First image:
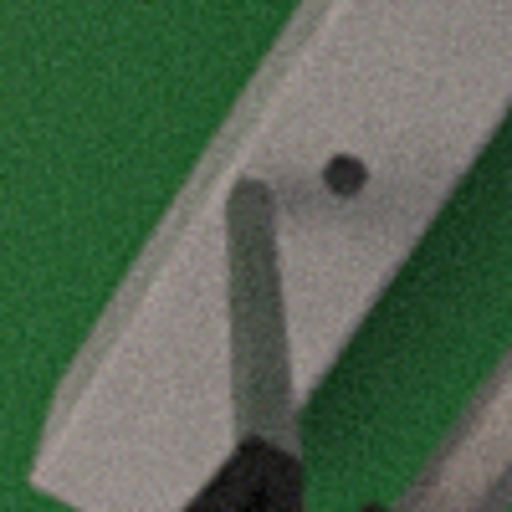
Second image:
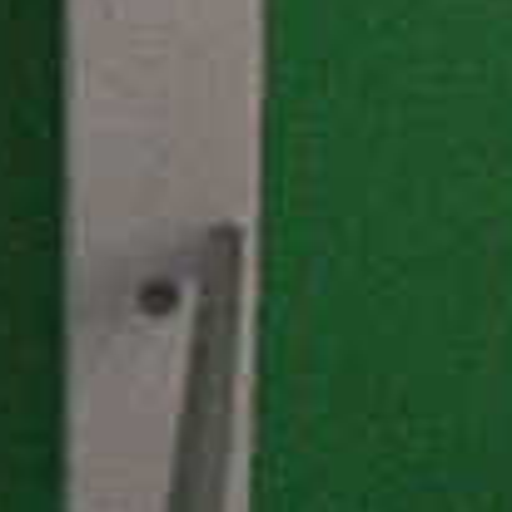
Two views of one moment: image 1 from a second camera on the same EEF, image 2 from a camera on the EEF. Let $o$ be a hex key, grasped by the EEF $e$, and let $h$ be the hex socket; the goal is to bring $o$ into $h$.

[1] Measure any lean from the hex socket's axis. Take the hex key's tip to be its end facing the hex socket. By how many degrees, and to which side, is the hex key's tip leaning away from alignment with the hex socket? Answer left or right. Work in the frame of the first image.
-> 3 degrees, left

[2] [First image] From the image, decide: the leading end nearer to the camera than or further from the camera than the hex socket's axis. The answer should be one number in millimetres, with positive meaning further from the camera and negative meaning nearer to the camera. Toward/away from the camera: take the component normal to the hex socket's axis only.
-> +2.1

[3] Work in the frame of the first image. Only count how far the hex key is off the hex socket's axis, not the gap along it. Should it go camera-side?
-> Yes.

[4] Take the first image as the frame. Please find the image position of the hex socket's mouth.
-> [345, 175]

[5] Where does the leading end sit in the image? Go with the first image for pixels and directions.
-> [248, 197]

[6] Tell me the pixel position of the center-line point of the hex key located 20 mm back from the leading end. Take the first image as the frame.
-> [254, 271]

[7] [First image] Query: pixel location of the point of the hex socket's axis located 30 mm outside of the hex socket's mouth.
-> [354, 288]

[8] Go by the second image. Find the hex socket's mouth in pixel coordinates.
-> [158, 299]

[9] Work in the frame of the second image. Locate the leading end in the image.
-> [225, 239]

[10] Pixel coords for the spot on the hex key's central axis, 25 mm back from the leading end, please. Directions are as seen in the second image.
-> [215, 338]

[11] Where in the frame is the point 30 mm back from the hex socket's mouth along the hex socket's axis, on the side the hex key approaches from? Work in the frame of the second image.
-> [148, 424]

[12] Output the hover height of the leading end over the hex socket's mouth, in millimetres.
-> 0.2

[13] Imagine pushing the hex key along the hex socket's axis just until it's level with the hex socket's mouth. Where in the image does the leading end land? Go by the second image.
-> [225, 239]

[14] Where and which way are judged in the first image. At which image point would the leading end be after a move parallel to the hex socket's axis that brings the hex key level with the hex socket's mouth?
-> [248, 196]
